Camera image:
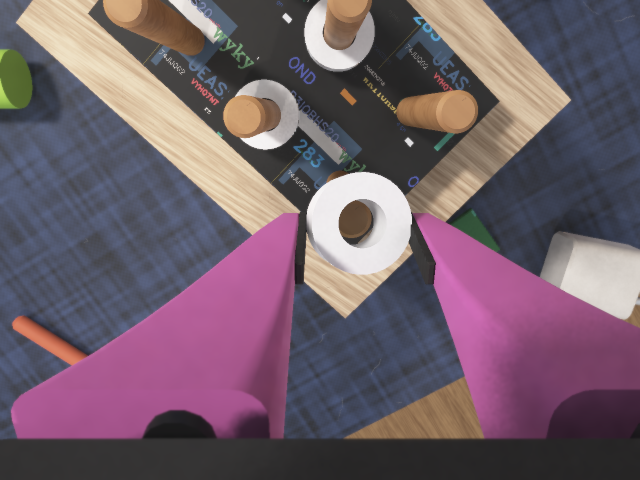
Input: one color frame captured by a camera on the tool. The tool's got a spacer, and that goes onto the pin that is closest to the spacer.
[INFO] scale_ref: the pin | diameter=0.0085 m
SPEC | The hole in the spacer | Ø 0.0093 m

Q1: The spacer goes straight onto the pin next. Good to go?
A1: No. Swing the spacer's rear end 8 degrees to the left and 11 degrees toward the bottom of the picture, pivoting on its leading end. Then slide it straight on.
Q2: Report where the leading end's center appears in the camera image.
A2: (351, 222)
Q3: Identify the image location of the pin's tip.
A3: (351, 219)
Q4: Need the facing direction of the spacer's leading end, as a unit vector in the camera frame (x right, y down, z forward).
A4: [-0.14, -0.06, 0.99]
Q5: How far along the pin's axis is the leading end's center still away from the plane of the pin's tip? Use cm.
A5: Hard to tell when looking along the axis: about 0.00 to 0.60 cm. A look from the side would help.
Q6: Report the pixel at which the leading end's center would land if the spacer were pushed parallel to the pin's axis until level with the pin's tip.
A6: (351, 220)
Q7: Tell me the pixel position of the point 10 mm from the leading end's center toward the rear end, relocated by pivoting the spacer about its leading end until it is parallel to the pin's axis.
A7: (355, 233)
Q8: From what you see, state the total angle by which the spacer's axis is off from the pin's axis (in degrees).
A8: 13 degrees
